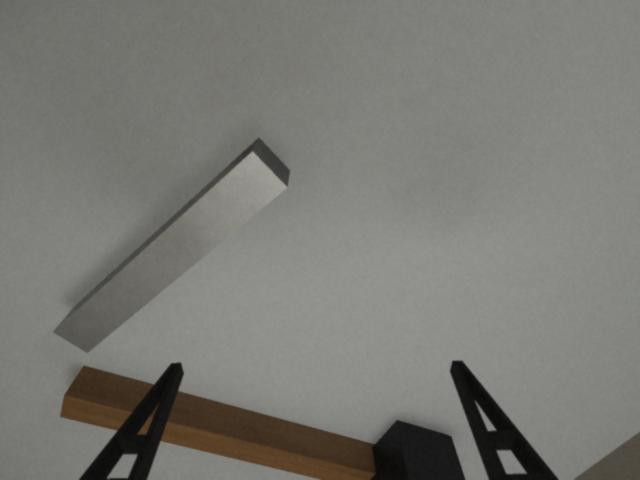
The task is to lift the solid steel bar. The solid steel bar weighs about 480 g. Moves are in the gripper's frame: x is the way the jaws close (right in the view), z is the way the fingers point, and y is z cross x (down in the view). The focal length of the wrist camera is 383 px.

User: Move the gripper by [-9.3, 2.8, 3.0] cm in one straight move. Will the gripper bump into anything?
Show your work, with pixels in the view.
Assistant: Path of the gripper's tip: [317, 367] to [117, 359]
Height above the table: 7.3 cm to 4.3 cm
Nothing is in the way.
Answer: No

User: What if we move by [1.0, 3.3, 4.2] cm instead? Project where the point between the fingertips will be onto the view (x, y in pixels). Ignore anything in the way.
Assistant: [336, 346]

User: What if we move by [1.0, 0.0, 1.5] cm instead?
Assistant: [341, 336]
